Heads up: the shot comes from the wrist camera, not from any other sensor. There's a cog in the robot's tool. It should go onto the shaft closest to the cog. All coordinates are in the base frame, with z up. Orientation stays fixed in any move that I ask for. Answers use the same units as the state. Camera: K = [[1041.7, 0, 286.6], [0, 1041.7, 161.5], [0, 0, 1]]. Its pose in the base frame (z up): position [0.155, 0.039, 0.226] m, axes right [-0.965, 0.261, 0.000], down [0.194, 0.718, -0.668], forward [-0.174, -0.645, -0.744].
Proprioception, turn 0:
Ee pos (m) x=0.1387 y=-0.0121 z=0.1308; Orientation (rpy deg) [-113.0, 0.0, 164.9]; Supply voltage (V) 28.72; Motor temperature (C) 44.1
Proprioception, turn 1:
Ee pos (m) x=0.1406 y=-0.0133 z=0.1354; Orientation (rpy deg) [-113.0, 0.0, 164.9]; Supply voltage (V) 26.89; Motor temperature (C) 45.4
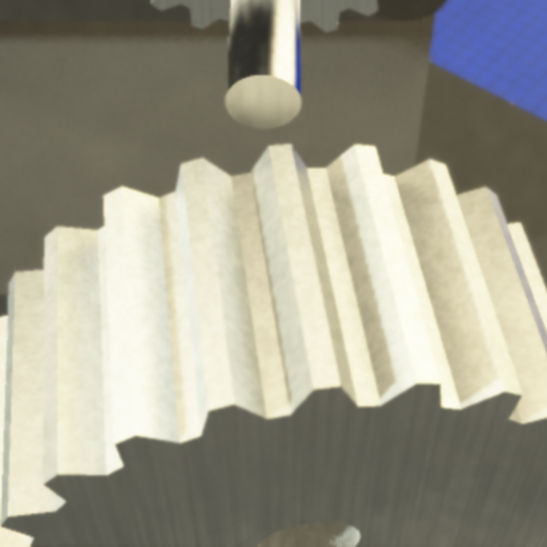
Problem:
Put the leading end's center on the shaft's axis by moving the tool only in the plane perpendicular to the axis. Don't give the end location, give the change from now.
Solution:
x=0.0011 y=-0.0003 z=0.0050
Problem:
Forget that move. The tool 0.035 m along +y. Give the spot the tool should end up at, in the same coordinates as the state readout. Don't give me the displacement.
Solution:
x=0.1406 y=0.0217 z=0.1354
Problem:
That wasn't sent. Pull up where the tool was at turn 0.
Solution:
x=0.1387 y=-0.0121 z=0.1308
